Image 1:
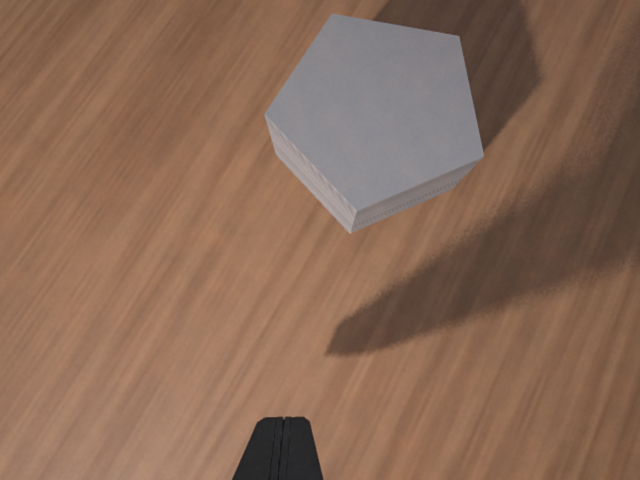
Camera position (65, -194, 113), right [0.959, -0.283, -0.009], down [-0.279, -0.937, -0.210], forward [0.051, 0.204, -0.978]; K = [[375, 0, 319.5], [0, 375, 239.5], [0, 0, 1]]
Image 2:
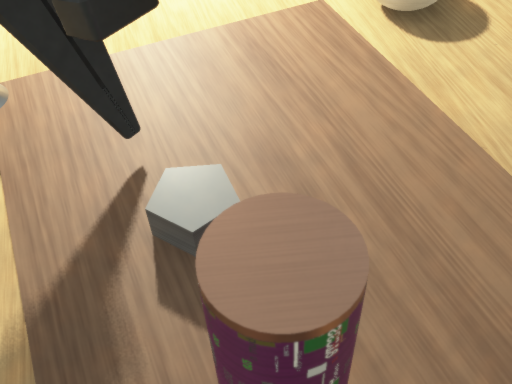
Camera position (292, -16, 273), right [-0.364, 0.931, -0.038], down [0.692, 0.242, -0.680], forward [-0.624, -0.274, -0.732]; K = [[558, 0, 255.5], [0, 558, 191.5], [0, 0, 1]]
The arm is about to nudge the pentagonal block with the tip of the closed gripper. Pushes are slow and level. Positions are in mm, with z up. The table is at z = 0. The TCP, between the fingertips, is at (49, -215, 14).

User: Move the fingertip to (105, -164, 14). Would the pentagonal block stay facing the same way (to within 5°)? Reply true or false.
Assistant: false

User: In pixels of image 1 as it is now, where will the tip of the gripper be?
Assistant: (428, 174)

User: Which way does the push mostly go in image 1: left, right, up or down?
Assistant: up
